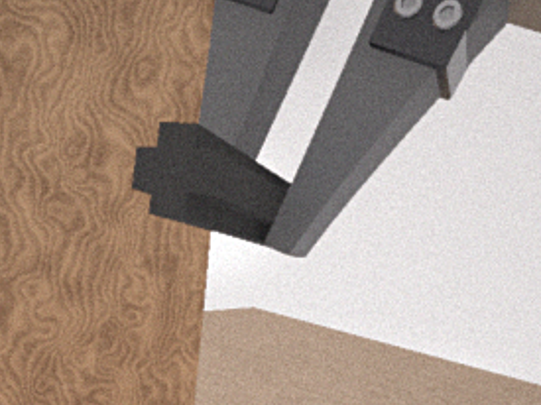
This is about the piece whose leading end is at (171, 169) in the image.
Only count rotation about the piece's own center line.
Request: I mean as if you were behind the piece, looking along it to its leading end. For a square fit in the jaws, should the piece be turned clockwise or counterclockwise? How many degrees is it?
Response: 17° counterclockwise
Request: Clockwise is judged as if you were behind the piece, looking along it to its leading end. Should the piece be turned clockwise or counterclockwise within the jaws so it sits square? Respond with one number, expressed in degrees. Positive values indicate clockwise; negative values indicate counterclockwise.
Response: -17
